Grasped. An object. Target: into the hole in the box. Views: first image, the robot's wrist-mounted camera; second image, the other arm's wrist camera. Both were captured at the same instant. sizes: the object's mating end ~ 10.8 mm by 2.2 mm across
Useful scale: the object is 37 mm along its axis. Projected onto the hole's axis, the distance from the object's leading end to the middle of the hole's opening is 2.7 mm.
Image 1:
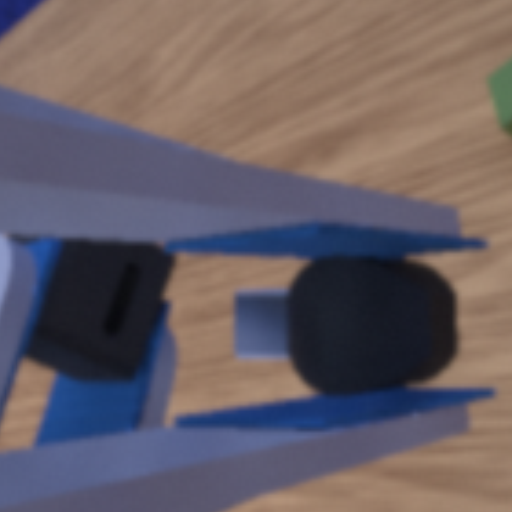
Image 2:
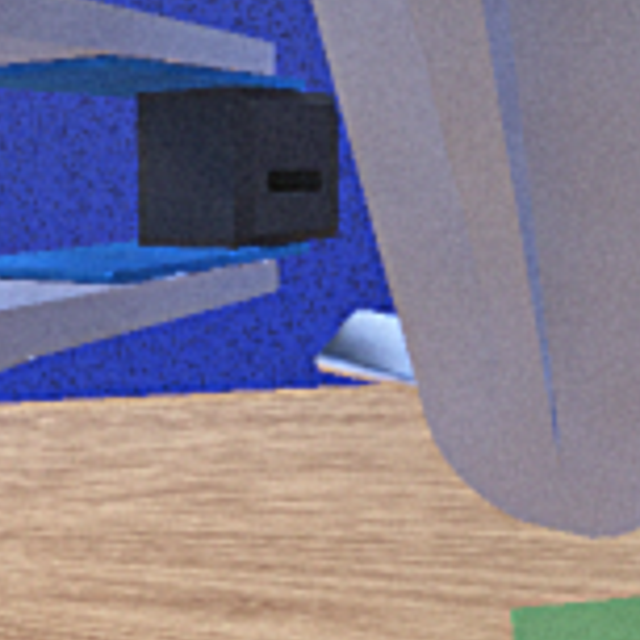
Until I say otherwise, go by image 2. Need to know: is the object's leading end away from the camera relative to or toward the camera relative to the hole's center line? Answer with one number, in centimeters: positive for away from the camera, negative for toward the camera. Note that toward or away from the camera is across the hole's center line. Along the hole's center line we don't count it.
0.65

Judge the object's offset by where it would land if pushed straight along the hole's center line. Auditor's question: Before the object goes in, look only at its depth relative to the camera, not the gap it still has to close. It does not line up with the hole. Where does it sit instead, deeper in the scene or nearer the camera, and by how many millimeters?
Deeper in the scene, 6.5 mm

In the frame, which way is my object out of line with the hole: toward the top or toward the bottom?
bottom

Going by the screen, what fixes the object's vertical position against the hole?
Bring it higher

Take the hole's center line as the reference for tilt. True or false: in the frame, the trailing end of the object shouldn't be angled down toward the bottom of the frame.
True

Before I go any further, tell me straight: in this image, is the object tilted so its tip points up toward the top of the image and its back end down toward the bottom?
Yes

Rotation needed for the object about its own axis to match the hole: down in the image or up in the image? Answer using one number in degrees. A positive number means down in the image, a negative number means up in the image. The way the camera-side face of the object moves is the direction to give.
-26.3

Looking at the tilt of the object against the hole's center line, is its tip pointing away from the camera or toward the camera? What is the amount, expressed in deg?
1.0° toward
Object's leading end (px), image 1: (238, 324)
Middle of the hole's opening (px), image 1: (122, 299)
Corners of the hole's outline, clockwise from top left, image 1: (127, 258), (143, 267), (117, 340), (100, 331)
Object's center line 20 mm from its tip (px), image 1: (342, 324)
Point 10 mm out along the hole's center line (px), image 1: (168, 295)
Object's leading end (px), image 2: (339, 339)
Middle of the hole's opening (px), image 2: (296, 181)
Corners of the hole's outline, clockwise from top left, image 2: (266, 169), (322, 168), (323, 192), (267, 195)
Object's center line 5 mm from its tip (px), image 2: (376, 346)
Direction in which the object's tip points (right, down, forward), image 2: [-0.80, -0.08, 0.60]
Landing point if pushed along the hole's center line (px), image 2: (320, 337)
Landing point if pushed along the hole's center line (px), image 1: (227, 325)
